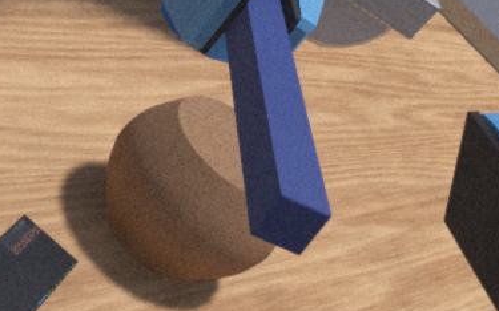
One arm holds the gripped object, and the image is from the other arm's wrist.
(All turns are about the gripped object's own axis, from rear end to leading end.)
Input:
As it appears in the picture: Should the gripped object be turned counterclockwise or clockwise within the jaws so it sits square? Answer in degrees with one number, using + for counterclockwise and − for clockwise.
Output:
-6.4
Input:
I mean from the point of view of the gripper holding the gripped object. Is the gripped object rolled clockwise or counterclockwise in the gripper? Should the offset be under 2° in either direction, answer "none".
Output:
clockwise
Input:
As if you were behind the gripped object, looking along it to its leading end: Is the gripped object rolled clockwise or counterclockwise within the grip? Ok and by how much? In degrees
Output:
clockwise, 6.4°
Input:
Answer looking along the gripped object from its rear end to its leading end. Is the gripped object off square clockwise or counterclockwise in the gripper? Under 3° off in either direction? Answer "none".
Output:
clockwise
